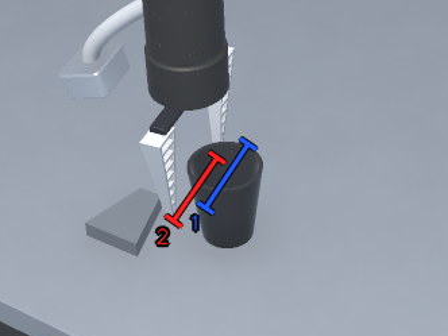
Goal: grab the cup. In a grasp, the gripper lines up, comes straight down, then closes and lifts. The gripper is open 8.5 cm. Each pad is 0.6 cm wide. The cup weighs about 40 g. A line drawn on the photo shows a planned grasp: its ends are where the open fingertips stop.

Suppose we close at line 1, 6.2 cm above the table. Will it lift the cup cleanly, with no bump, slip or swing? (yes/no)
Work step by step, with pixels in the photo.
Open fingertips: [205, 207] and [248, 144]
Way in: clear.
The fingers overlap it by 1.0 cm from their tips.
Width at the pads: 6.0 cm
Once gripped, the pads press on it head-on.
Weight: about 40 g
Center of mass: [226, 200], 0.5 cm horizontally from the middle of where it's gripped
The pads can hold that.
Answer: yes
